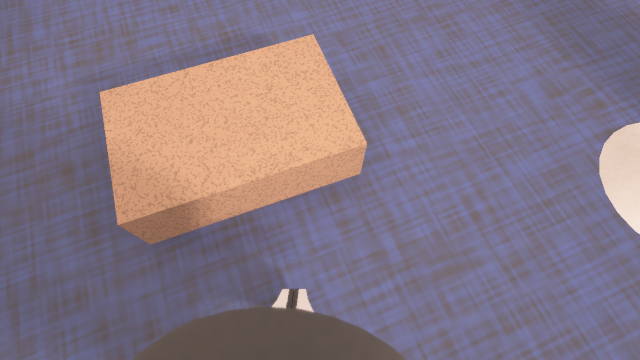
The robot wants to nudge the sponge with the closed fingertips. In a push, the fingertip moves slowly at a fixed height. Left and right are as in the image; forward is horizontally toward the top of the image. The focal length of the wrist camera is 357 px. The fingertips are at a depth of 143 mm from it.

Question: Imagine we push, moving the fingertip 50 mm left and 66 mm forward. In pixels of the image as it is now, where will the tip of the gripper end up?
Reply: [193, 157]

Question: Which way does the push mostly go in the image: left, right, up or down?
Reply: up

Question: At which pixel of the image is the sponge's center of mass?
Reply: [235, 134]

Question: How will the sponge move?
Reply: It slides, and turns clockwise by about 30° (seen from above).

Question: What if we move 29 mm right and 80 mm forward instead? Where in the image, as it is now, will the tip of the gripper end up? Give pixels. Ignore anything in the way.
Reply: [357, 131]

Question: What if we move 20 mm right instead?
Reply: [345, 302]

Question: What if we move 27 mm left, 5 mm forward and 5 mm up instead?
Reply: [226, 287]
